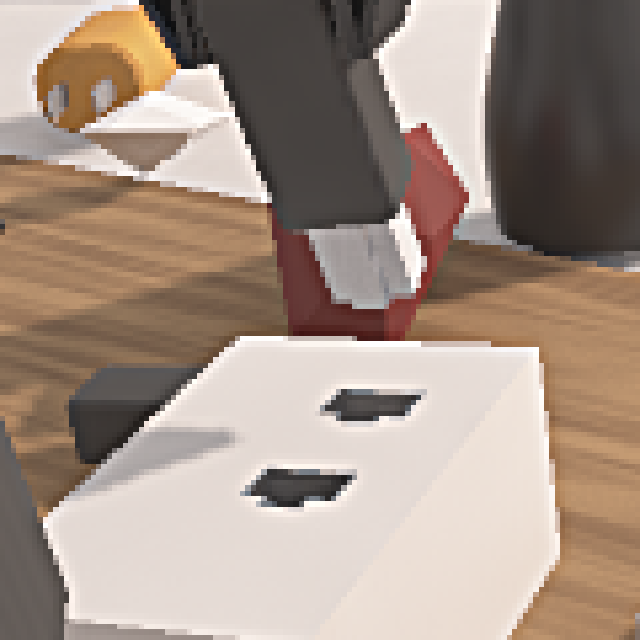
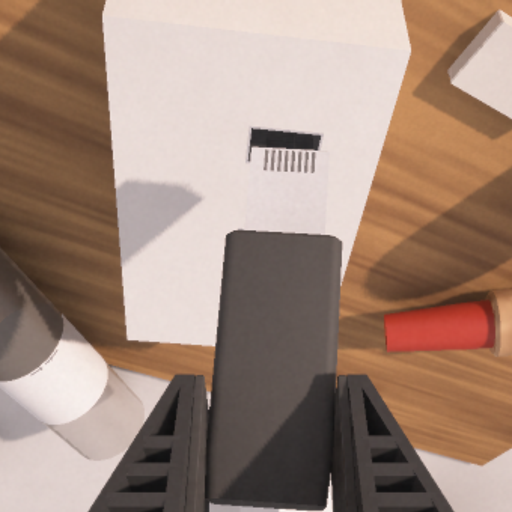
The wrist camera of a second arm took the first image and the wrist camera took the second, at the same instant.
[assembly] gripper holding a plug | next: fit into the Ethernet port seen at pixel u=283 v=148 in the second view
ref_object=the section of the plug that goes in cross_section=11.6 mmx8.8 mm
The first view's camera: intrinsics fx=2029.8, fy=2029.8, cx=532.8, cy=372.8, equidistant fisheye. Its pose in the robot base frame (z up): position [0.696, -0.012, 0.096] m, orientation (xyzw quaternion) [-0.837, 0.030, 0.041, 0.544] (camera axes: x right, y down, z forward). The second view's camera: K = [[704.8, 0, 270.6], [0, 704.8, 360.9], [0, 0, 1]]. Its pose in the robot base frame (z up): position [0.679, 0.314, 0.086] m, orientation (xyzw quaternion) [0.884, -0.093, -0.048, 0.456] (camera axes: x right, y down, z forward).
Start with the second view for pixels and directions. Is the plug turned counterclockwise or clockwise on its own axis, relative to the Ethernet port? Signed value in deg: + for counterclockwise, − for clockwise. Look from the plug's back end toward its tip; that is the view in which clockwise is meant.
7

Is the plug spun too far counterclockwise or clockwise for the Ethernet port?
Counterclockwise

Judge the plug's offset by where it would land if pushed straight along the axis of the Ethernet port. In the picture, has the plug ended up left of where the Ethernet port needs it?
No

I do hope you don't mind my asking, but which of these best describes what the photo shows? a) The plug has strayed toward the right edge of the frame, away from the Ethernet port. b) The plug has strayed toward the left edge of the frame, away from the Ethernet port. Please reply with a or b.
a

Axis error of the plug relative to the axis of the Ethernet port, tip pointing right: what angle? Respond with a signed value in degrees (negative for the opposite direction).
5

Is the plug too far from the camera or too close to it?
Too close to the camera, by 8.7 mm.

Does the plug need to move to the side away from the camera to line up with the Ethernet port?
Yes

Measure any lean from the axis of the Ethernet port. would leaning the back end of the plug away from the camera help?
no

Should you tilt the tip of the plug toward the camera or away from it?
away
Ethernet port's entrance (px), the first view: (371, 403)
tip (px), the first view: (380, 282)
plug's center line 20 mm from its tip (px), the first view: (337, 169)
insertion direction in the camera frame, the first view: [0.10, 0.91, 0.40]
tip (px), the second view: (290, 159)
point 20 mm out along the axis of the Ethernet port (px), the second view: (285, 229)
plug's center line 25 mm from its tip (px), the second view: (279, 314)
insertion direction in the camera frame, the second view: [0.00, -0.81, 0.58]
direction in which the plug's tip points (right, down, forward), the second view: [0.07, -0.96, 0.26]
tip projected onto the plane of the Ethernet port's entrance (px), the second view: (288, 104)
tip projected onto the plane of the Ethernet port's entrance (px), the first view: (393, 376)
